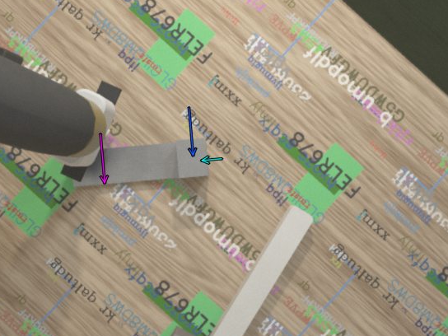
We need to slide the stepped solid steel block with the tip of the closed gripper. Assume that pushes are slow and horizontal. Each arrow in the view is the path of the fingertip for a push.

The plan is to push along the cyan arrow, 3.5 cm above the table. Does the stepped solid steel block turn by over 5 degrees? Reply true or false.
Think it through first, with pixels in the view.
The push goes from (221, 158) to (201, 160).
In the view, it goes mostly left.
The center of mass is at (162, 161).
The push's line passes through the center of mass.
Pushing left, through the center of mass, slides it with almost no turn.
Answer: false
